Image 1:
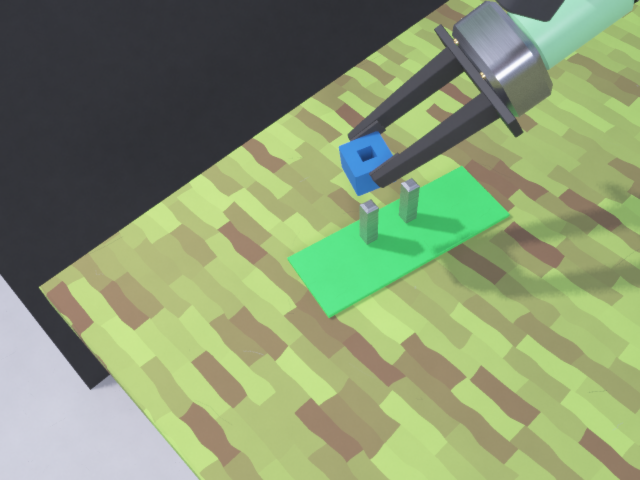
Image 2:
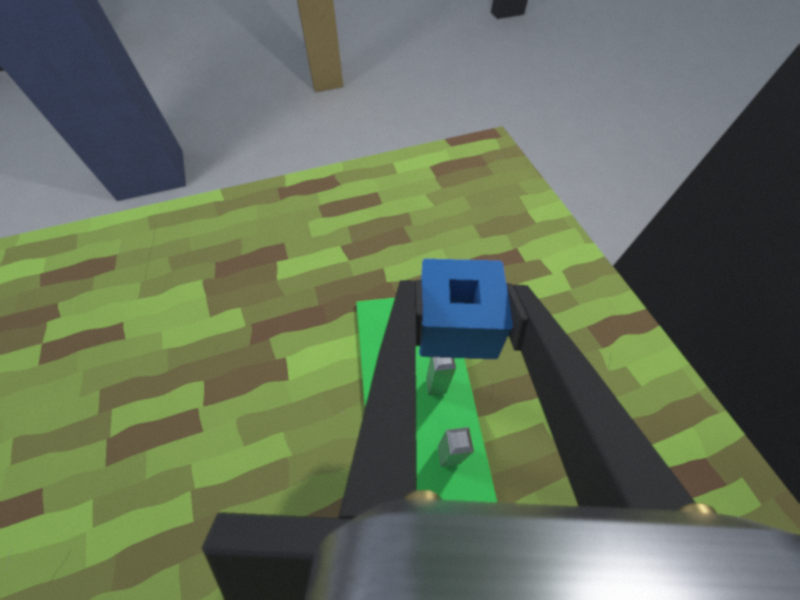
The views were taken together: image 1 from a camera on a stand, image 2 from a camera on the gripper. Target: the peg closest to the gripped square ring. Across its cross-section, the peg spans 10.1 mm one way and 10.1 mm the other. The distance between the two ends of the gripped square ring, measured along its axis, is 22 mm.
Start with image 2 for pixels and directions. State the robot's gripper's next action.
Swing the gripped square ring's top 3° right and 5° toward the camera, pivoting on its lower end. Turn it 10° counterclockwise, as seen from its top. Shift the gripped square ring 1.2 mm left and 0.5 mm toward the camera. Then slide it straight on.

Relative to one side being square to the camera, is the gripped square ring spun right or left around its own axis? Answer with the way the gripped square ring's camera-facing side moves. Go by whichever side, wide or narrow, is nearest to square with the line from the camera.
Right

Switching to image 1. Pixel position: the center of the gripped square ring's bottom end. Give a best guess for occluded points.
(368, 173)

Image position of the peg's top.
(369, 204)

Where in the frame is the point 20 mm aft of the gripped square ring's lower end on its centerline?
(367, 155)

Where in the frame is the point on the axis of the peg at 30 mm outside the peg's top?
(369, 178)

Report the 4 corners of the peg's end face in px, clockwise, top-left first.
(363, 203), (370, 200), (375, 205), (368, 209)

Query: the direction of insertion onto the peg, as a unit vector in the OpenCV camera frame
[0.05, 0.58, 0.81]

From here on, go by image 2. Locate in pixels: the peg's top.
(444, 357)

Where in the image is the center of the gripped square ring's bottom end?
(457, 324)

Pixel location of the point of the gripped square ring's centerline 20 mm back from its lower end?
(463, 294)

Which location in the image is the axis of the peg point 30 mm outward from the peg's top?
(452, 329)

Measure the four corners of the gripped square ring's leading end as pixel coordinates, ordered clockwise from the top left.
(420, 293), (491, 295), (499, 360), (419, 357)

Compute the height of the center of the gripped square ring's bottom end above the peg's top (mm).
33.7 mm

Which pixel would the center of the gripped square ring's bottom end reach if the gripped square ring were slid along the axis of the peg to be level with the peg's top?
(447, 357)

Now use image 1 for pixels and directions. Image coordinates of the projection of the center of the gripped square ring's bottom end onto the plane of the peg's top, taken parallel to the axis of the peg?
(368, 203)

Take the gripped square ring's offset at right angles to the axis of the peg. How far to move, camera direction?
1.1 mm toward the camera.
